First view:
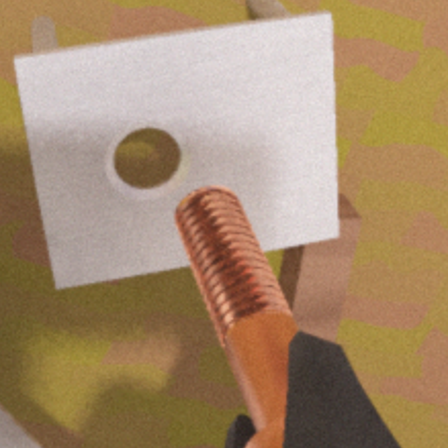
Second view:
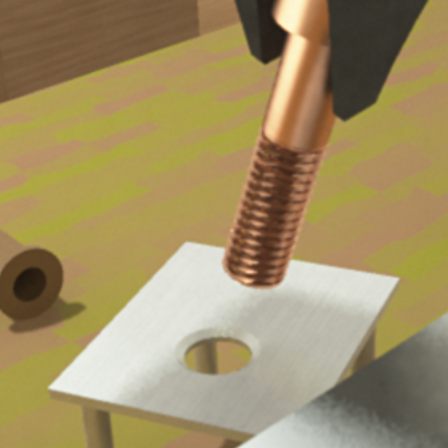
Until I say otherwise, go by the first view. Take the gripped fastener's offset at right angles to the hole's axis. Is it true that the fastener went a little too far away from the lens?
Yes
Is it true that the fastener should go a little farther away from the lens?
No
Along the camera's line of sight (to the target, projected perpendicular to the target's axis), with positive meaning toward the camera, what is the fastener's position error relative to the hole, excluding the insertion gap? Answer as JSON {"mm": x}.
{"mm": -6}
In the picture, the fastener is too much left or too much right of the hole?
Too much right
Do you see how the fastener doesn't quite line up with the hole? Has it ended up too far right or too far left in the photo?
It's ended up too far right.
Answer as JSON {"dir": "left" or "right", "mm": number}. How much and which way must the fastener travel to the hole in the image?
{"dir": "left", "mm": 6}
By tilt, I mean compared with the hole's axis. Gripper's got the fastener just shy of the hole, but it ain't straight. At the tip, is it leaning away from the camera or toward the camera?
Toward
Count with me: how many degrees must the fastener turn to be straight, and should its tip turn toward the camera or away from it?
17 degrees, away from the camera.
